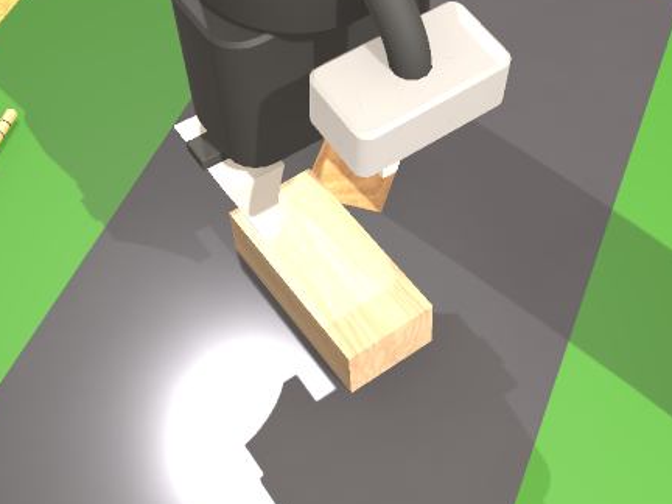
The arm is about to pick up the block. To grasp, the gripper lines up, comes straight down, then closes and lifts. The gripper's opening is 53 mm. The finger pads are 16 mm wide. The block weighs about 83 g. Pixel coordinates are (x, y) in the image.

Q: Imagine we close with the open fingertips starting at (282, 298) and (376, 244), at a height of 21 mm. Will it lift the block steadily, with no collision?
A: Yes
